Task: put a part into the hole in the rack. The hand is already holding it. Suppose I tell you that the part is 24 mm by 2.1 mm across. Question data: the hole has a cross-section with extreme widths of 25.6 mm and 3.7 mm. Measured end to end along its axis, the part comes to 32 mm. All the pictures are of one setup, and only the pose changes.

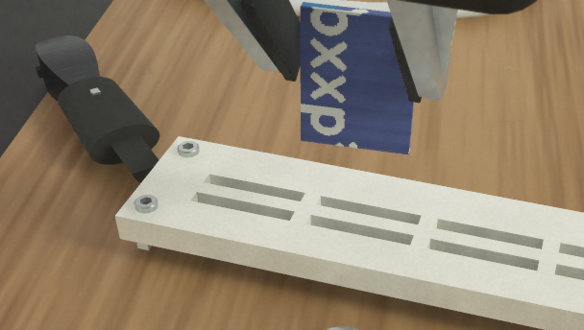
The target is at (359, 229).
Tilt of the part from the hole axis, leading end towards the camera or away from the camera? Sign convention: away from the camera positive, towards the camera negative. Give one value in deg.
-2
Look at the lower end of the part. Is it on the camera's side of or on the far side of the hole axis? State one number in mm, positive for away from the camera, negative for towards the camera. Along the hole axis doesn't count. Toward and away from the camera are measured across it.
1.4
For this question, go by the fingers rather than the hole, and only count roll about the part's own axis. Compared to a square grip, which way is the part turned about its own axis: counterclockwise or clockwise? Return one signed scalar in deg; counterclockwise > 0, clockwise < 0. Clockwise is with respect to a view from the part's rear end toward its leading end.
7
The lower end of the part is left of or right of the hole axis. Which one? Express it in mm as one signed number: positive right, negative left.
-1.2
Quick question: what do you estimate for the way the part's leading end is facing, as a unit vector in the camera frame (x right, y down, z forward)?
[-0.06, 0.78, 0.63]

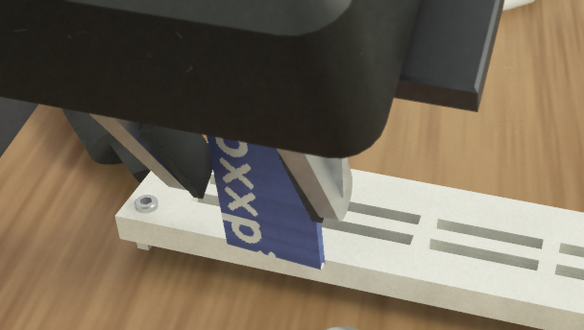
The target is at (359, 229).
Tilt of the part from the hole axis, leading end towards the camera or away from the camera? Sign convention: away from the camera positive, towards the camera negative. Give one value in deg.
-1
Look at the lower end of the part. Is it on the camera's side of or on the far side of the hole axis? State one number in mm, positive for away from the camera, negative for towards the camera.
-8.8
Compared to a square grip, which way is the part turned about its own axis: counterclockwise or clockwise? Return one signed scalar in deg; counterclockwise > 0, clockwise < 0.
-8
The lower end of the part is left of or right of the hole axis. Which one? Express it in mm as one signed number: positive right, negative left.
-19.5
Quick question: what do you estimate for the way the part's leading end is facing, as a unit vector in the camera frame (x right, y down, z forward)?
[0.03, 0.76, 0.65]

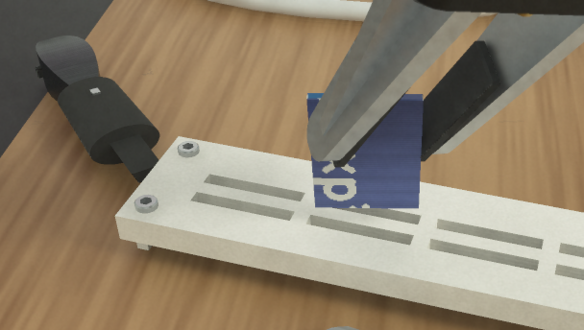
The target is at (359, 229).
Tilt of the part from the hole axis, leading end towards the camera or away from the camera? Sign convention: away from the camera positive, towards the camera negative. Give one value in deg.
6
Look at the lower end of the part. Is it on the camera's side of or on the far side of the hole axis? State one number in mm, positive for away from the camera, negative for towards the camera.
1.4
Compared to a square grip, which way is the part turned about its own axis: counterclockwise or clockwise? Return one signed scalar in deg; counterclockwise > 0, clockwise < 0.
-26
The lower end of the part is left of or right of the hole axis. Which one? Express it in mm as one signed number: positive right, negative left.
1.7
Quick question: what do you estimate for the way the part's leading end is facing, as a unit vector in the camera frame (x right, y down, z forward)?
[0.00, 0.69, 0.73]

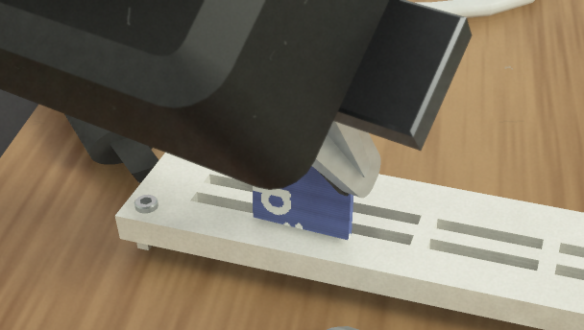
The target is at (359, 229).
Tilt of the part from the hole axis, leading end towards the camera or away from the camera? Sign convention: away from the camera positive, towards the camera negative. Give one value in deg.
-7
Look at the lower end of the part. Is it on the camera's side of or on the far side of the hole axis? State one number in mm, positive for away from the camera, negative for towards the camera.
0.0
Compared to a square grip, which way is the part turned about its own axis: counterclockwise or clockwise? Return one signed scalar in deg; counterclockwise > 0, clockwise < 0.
9
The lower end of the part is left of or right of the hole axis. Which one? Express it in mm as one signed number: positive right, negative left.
-13.5
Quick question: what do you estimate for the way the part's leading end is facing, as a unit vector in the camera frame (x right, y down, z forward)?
[-0.07, 0.83, 0.55]

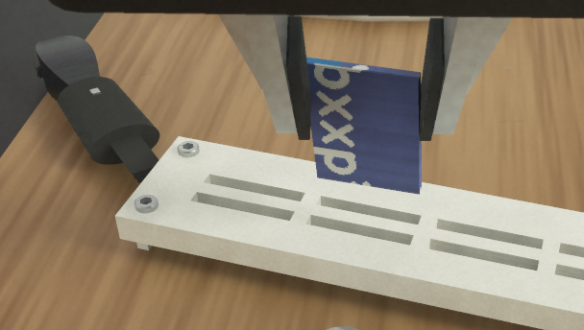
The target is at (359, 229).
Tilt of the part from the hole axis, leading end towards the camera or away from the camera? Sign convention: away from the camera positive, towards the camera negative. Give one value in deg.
5
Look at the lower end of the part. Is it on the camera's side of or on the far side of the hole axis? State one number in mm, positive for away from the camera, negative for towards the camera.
0.3
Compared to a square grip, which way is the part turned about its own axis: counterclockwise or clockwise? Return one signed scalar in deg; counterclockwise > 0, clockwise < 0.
-16
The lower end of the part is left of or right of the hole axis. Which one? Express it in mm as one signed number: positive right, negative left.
2.0
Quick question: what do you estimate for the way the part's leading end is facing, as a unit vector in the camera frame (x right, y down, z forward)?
[0.04, 0.69, 0.72]

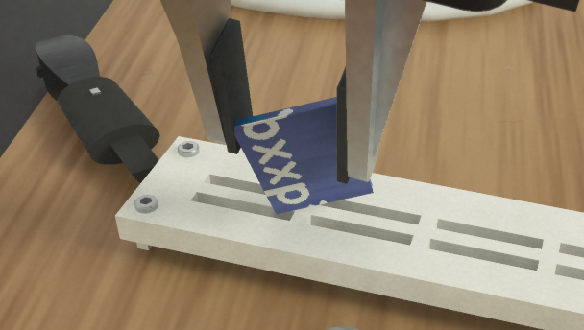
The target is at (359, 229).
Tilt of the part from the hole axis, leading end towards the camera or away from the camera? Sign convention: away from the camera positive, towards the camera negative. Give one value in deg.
14
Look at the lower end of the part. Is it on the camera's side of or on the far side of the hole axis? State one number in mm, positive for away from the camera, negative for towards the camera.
6.5
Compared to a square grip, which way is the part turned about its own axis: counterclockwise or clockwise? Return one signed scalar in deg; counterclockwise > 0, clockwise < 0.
23
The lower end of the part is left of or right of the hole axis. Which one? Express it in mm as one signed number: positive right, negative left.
-8.2
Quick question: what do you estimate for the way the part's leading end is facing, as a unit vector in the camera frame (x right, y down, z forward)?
[0.20, 0.56, 0.81]

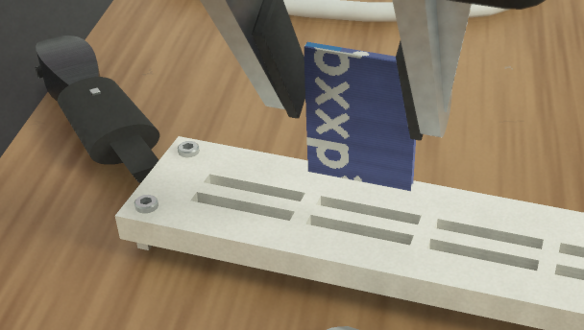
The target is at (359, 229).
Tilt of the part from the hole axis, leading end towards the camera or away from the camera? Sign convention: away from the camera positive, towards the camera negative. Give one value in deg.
0
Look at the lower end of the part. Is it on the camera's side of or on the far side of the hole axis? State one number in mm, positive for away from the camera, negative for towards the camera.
0.0
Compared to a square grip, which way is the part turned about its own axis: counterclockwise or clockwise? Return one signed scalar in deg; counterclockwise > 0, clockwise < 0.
0
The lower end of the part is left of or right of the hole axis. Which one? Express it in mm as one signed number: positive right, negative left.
0.0
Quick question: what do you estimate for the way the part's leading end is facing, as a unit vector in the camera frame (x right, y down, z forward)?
[-0.03, 0.76, 0.65]

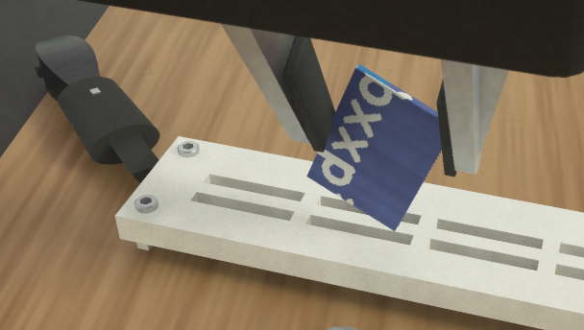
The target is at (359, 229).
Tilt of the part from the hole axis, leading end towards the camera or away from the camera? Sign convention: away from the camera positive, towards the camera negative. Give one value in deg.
3
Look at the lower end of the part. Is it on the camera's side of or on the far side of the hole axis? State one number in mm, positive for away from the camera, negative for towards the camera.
0.6
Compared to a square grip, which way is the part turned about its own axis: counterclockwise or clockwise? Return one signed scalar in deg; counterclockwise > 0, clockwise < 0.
-8
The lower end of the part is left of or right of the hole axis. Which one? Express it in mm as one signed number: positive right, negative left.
-1.8
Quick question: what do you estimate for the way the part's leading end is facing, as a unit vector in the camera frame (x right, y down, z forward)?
[-0.38, 0.68, 0.63]
